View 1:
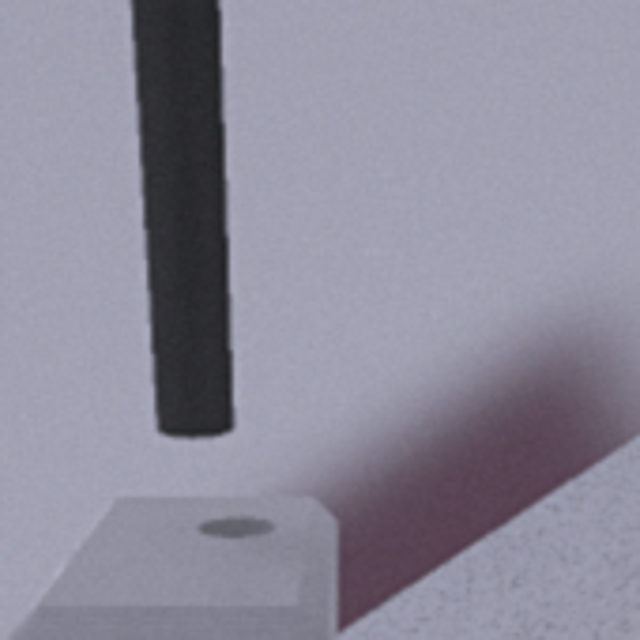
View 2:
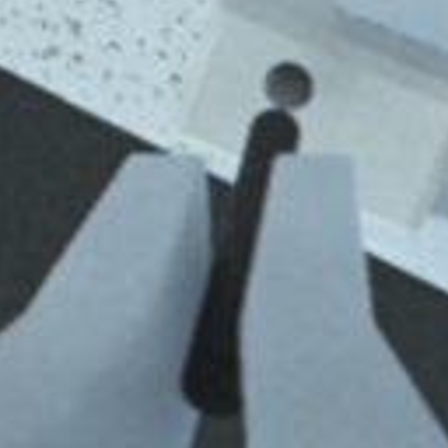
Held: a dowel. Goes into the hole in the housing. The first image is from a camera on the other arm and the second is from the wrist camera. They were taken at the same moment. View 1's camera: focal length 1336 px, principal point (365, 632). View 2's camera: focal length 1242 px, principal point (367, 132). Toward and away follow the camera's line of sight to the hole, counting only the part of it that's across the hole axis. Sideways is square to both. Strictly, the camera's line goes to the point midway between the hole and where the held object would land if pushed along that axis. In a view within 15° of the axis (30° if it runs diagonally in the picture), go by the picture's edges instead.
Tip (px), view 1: (195, 427)
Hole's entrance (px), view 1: (237, 527)
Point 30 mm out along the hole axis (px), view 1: (224, 127)
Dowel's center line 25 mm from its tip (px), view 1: (179, 78)
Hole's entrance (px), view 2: (288, 86)
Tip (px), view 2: (275, 132)
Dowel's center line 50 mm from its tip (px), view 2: (223, 364)
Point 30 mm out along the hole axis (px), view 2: (232, 176)
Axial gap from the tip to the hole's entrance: 8.3 mm
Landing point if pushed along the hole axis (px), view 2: (288, 109)
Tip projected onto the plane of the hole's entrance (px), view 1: (200, 530)
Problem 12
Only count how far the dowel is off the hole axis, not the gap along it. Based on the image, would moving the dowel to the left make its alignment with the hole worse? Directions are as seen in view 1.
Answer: Yes
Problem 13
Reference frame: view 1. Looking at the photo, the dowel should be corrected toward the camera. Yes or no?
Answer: No
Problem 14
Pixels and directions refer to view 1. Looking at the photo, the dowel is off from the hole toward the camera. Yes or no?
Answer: Yes
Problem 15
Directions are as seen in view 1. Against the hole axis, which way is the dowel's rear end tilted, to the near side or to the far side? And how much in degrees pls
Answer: Near side, 7 degrees
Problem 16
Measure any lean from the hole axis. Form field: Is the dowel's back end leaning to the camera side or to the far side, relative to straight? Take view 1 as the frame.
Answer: The back end leans 7° to the camera side.
